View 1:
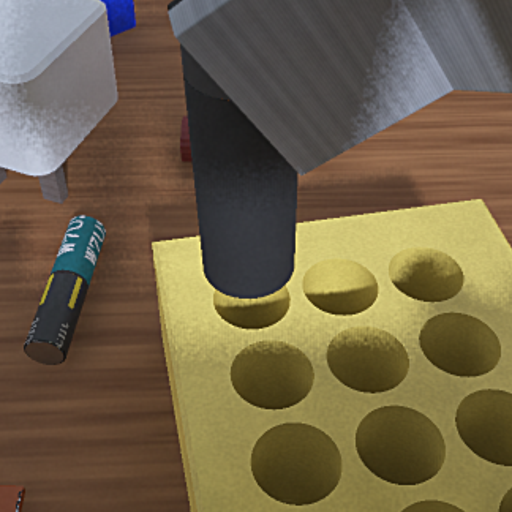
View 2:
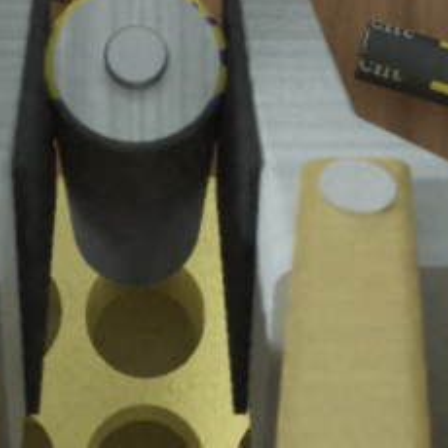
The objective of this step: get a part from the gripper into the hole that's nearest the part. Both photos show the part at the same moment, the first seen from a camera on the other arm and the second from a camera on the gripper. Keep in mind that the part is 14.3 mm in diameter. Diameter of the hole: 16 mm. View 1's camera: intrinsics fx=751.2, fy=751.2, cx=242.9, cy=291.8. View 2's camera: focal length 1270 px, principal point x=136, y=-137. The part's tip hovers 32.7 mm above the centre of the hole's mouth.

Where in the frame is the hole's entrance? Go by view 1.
x=272, y=373
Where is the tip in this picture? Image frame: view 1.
x=248, y=265
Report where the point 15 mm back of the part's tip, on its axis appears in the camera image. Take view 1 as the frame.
x=246, y=193
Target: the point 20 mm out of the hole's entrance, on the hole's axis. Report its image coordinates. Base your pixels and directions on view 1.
x=277, y=306
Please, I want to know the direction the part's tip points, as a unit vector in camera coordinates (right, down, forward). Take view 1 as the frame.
[0.03, 0.65, 0.76]
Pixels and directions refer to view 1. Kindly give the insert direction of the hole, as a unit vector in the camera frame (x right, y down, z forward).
[-0.01, 0.66, 0.76]
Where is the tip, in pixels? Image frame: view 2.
x=136, y=221
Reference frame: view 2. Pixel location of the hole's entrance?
x=145, y=313
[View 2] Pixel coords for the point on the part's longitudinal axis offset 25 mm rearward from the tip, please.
x=136, y=155
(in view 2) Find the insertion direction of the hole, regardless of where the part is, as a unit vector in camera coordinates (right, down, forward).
[0.00, 0.46, 0.89]
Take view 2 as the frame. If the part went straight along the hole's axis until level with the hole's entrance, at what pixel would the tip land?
x=136, y=271
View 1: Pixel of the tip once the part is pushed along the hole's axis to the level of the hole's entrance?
x=245, y=383
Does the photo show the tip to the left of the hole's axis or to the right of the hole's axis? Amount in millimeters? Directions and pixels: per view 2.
left, 1 mm
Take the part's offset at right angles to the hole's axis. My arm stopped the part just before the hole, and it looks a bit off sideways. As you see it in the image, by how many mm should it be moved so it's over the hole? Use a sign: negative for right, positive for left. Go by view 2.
-1 mm
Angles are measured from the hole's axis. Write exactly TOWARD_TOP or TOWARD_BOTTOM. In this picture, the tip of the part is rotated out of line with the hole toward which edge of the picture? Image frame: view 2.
TOWARD_BOTTOM
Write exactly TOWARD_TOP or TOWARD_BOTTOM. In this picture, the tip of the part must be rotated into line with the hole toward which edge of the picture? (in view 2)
TOWARD_TOP
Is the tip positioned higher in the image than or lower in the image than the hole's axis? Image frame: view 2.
higher
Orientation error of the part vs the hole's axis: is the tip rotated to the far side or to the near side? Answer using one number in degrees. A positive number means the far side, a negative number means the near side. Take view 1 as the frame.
1
